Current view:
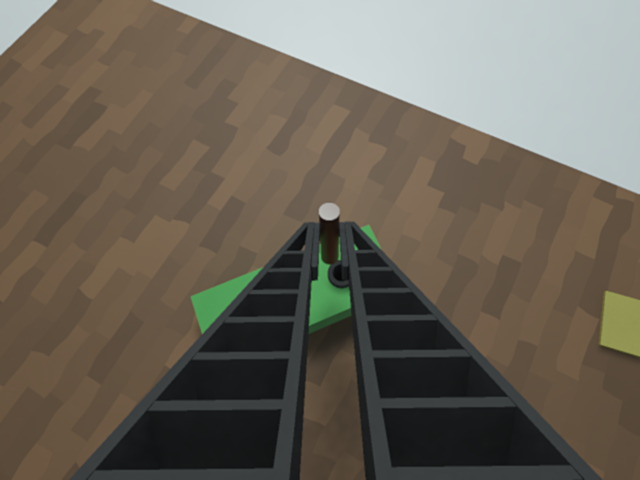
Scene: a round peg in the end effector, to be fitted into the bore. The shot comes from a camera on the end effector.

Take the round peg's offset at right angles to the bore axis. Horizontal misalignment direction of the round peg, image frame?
left

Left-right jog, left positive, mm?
-4 mm

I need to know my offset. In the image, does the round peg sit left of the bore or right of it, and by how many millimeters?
Left of it, 4 mm

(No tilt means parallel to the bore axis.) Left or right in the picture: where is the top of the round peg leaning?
Right

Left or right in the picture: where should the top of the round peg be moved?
Left

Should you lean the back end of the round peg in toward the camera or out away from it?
toward

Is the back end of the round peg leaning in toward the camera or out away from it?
away

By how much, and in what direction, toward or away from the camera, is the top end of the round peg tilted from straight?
8.5° away from the camera
